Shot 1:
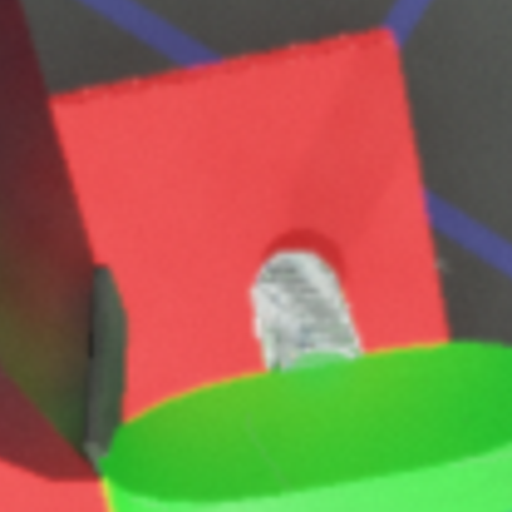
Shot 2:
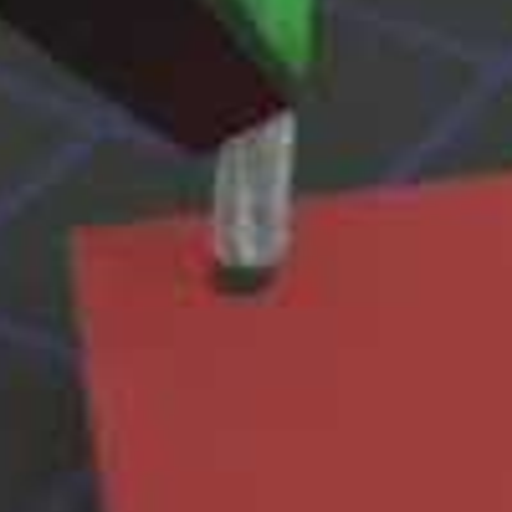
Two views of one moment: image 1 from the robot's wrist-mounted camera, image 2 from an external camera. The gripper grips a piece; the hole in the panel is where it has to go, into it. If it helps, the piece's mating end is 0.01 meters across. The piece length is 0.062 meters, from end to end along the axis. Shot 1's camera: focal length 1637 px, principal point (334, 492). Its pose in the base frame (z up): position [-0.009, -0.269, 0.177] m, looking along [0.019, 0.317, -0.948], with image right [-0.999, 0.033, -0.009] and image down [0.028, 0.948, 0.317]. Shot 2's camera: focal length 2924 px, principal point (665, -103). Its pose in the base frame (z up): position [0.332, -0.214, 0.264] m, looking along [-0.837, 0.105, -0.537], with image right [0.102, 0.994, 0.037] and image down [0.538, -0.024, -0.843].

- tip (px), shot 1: (295, 293)
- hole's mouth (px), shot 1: (302, 272)
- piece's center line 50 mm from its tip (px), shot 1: (341, 460)
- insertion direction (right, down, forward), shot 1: [0.01, -0.32, 0.95]
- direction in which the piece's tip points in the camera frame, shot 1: [-0.10, -0.40, 0.91]
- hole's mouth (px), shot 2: (241, 275)
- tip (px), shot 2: (248, 248)
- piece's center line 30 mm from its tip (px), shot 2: (260, 68)
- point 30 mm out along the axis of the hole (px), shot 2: (232, 110)
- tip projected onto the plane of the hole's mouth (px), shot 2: (250, 278)
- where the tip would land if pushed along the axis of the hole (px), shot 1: (297, 283)
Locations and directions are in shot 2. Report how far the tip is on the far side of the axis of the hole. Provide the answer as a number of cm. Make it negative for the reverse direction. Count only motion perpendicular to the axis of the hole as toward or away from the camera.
-0.08
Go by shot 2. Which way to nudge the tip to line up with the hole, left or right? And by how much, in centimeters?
left, 0.12 cm
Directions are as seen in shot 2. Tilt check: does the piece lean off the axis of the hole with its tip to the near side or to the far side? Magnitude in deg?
near side, 5.9°
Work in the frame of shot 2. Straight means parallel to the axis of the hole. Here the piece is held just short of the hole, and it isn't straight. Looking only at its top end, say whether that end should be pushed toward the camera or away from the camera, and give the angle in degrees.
Toward the camera, 5.9°
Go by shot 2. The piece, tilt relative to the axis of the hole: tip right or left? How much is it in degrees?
left, 5.5°
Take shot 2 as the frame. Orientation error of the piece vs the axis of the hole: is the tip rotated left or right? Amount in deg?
left, 5.5°
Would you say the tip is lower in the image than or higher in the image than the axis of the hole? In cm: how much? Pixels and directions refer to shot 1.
lower, 0.13 cm
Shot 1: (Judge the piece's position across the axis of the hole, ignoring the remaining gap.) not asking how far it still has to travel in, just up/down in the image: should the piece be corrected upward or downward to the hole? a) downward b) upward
b
